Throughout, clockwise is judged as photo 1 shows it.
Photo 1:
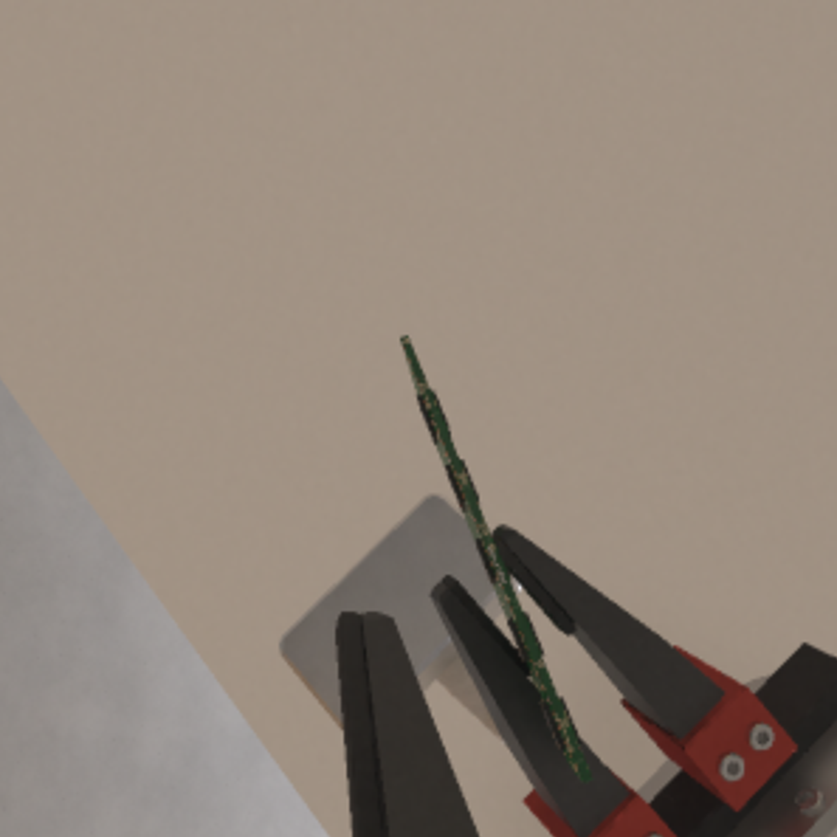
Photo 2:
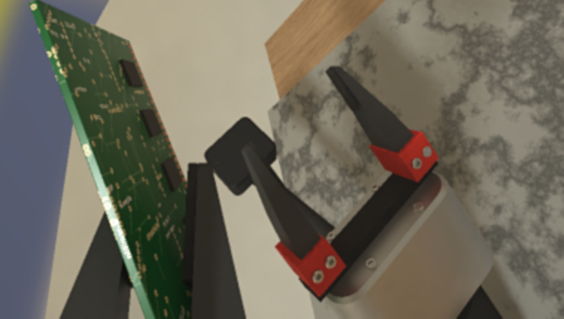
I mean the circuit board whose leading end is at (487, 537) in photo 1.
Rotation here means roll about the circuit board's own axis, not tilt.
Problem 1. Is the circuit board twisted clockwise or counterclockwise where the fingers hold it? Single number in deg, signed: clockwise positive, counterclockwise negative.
23
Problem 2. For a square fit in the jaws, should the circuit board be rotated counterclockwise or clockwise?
Counterclockwise
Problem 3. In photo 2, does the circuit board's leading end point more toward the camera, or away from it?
Away
